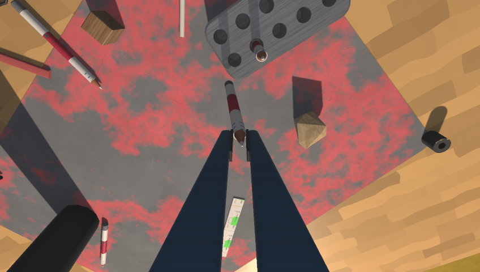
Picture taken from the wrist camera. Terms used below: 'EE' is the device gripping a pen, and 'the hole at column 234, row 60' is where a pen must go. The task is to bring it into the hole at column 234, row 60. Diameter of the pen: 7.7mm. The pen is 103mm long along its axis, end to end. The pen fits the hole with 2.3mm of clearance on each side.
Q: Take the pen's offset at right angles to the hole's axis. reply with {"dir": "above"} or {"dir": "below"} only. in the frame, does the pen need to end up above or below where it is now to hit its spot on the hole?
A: {"dir": "above"}
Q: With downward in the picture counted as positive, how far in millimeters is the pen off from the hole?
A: +19.4 mm
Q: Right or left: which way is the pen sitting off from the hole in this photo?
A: left
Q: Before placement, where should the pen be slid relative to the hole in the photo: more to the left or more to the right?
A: It should be slid more to the right.
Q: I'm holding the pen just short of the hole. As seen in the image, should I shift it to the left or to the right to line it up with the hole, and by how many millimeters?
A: To the right, 5.2 mm
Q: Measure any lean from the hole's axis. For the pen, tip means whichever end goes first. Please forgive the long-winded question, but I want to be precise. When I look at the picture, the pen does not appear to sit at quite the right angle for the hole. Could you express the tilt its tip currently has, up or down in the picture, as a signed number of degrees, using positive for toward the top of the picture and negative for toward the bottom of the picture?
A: +3.2°
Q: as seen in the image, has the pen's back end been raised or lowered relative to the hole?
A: it's been lowered.
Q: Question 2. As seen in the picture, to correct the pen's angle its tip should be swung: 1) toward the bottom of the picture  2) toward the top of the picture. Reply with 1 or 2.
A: 1
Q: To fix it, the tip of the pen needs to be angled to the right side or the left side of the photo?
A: It needs to be angled to the right side.
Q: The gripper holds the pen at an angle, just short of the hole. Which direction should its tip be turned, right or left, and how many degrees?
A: Right, 6.0 degrees
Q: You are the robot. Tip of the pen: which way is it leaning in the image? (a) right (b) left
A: b
